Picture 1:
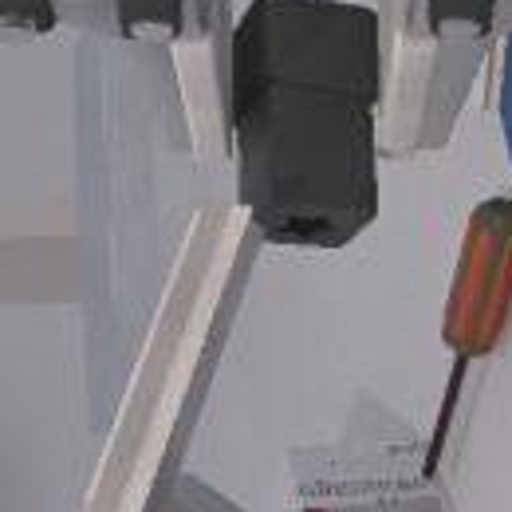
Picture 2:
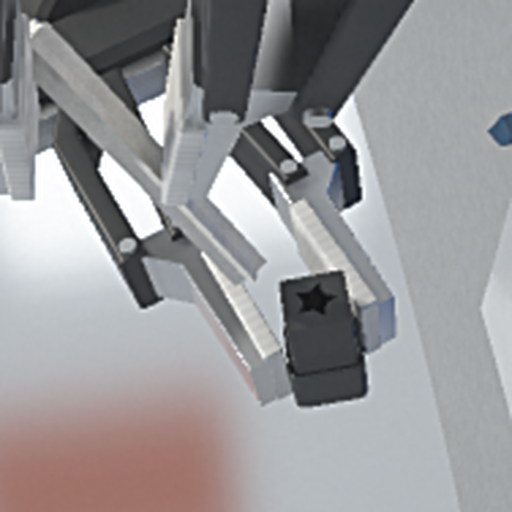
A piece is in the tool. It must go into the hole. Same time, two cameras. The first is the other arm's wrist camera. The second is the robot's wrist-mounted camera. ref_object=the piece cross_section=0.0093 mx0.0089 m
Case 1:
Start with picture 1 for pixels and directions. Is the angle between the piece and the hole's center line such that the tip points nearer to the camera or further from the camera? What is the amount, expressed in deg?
Further, 7 degrees

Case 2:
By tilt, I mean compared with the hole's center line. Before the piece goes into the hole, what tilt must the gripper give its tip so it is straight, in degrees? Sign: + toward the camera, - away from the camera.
+7°
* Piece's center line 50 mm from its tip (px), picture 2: (122, 135)
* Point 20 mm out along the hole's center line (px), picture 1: (312, 369)
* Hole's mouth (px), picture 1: (307, 226)
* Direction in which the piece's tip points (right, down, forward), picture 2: [0.61, 0.56, 0.56]
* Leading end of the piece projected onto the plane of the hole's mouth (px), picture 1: (230, 190)
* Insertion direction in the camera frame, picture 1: [-0.02, -0.94, 0.34]

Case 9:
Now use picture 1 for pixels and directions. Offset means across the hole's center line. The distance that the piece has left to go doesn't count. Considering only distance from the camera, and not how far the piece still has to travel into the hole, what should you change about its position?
Move it farther from the camera

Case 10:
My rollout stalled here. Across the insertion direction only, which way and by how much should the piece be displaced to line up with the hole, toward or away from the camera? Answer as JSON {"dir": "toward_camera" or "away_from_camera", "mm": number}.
{"dir": "away_from_camera", "mm": 13.6}
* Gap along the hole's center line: 3.0 mm

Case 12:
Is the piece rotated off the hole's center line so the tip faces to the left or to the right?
Right

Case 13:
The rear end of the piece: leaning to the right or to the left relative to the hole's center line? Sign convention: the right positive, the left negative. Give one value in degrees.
-19
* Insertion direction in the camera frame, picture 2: [0.30, 0.66, 0.69]
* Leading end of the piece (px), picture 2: (249, 270)
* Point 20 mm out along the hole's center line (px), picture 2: (304, 241)

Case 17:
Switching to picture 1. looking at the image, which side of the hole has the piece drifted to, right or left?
left

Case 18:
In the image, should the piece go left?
No
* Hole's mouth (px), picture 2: (315, 300)
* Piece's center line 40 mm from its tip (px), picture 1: (122, 506)
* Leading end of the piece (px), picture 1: (231, 212)
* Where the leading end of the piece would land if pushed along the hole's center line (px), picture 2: (251, 278)
